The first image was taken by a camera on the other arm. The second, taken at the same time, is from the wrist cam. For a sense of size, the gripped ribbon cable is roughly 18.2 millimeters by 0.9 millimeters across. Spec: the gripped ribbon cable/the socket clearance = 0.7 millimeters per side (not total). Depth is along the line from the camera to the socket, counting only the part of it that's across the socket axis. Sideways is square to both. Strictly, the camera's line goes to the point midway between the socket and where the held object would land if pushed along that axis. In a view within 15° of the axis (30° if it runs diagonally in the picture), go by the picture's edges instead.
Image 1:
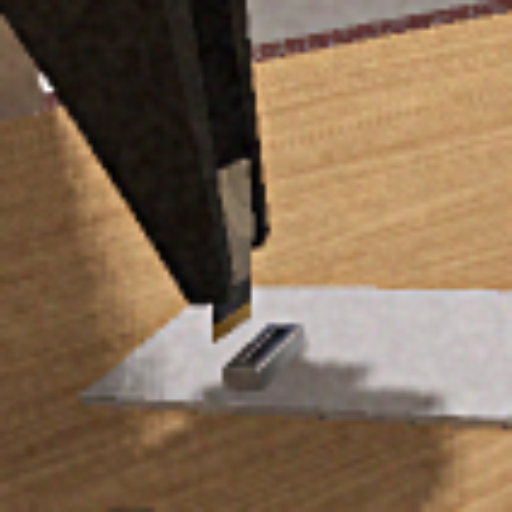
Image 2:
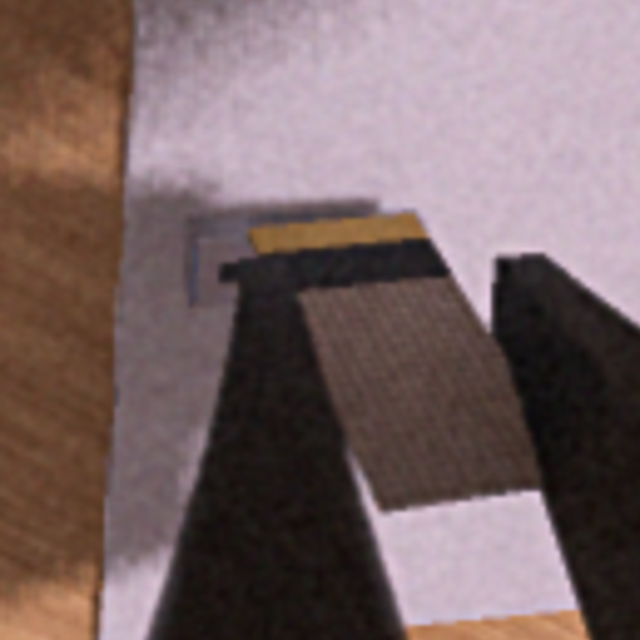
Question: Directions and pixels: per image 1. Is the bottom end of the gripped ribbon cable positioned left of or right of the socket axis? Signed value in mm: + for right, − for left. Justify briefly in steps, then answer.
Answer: Tip at (231, 329), socket at (263, 344)
Gap along the axis ≈ 2.9 mm
Pushed straight in, it lands at (233, 342)
Its miss has a component of 29.7 px left
Scale that way ≈ 4.68 px/mm
Offset = 29.7 / 4.68 = 6.3 mm
=> -6.3
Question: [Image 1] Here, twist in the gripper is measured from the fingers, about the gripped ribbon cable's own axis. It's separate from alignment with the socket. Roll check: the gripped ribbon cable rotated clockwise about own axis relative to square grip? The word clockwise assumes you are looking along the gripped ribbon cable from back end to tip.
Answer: yes
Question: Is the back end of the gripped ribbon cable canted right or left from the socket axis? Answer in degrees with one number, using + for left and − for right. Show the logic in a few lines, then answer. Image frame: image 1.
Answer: Tip at (231, 329)
30 mm back along its center line: (235, 192)
If it were straight, that would be at (212, 194)
The difference has a component of 23.1 px right
At about 4.83 px/mm, that's 23.1 / 4.83 = 4.8 mm
Its back end leans asin(4.8 / 30) = 9° that way, so its tip points left
=> -9
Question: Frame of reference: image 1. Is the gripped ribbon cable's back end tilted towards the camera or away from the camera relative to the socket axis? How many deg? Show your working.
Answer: If it were straight, the gripped ribbon cable would be seen about 70° from end-on
It's seen about 71° from end-on
Its back end leans 71 - 70 = 1° away from the camera, so its tip points towards the camera
=> away, 1 degree
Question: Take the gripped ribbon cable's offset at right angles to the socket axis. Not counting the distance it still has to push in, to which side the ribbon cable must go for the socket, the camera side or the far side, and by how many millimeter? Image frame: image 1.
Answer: To the camera side, 3.7 mm.
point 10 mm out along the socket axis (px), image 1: (257, 300)
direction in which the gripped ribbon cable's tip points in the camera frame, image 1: [-0.06, 0.94, 0.34]
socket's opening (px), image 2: (312, 270)
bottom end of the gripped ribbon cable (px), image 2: (331, 223)
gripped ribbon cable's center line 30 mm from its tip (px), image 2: (451, 438)
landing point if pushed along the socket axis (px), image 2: (324, 209)
